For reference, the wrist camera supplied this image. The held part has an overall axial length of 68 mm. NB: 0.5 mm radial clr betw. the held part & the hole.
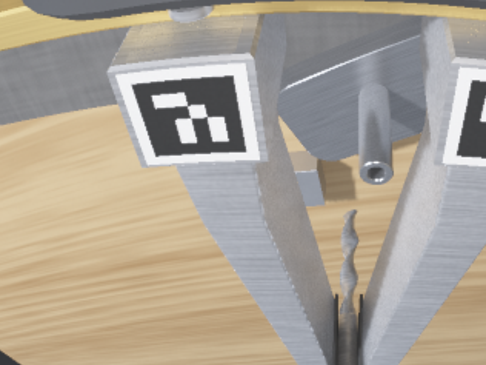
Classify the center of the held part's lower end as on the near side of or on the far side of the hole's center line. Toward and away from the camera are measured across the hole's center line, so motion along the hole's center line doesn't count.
near side
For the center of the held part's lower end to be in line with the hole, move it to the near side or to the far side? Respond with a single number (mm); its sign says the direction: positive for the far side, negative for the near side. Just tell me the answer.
+8.0
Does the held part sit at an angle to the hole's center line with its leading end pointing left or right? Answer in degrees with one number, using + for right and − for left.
0
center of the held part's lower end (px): (350, 213)
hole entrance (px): (376, 174)
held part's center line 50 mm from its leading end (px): (347, 358)
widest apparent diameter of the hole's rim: 18 px
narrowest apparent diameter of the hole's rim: 13 px
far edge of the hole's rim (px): (376, 180)
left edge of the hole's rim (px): (367, 174)
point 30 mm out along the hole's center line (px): (377, 241)
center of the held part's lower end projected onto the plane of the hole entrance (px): (351, 157)
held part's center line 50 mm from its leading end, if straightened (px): (347, 358)
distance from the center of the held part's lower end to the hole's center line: 11.7 mm
